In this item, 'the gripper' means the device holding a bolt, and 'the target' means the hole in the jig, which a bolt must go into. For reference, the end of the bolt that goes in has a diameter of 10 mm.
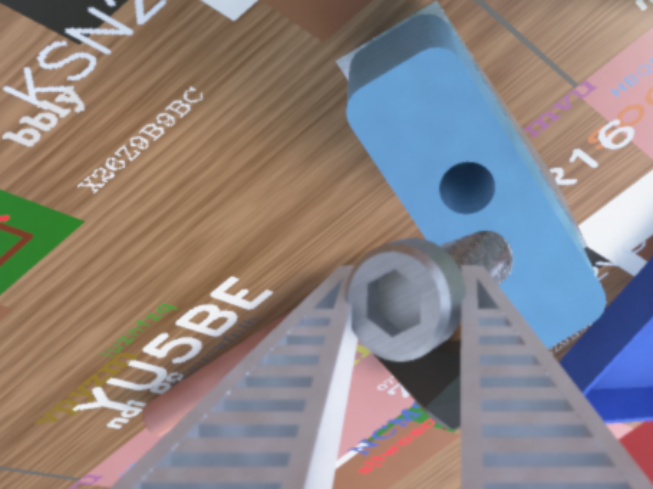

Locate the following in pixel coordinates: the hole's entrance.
[467, 188]
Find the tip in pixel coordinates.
[487, 257]
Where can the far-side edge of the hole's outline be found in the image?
[473, 213]
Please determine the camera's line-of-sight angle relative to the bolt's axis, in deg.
18.9
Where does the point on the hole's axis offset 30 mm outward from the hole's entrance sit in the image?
[485, 259]
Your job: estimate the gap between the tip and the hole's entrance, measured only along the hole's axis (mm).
21.9
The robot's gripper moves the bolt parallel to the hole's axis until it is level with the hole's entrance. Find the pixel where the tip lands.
[474, 205]
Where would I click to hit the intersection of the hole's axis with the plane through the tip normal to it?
[480, 238]
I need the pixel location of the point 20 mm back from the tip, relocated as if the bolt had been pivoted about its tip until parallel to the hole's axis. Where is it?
[503, 318]
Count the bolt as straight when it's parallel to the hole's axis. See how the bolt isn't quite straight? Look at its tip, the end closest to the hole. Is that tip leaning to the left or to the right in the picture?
Right
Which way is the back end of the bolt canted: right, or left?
It's canted left.
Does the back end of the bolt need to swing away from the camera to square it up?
Yes
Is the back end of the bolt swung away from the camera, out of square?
No
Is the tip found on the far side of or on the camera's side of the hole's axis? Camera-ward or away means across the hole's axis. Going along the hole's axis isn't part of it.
Far side
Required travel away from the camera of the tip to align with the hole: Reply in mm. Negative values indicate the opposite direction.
-4.1
